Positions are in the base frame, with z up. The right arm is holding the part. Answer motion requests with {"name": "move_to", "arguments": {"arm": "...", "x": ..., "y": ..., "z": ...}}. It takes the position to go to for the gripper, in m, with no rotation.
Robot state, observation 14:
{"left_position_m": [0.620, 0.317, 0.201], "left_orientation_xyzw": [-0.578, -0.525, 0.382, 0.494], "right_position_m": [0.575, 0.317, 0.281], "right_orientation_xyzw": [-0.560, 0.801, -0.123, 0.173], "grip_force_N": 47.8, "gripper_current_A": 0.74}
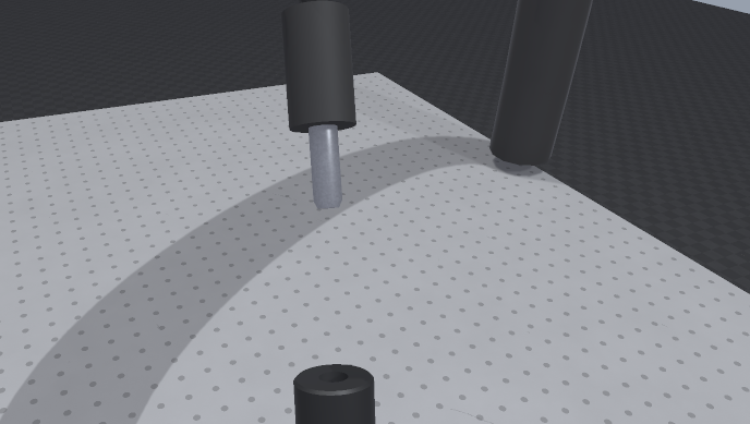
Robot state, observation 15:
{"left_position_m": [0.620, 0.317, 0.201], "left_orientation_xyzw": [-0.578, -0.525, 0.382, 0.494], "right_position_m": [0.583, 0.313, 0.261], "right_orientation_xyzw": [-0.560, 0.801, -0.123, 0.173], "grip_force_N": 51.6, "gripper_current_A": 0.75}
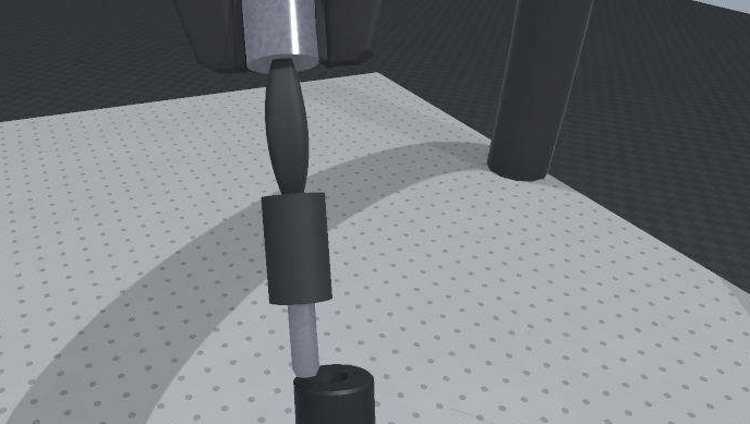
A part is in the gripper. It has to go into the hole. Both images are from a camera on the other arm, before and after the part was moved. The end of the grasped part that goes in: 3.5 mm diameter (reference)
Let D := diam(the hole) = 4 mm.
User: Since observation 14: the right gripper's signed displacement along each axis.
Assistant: [0.008, -0.004, -0.020]
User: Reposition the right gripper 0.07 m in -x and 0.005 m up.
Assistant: {"name": "move_to", "arguments": {"arm": "right", "x": 0.513, "y": 0.313, "z": 0.266}}
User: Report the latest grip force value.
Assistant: 51.6 N
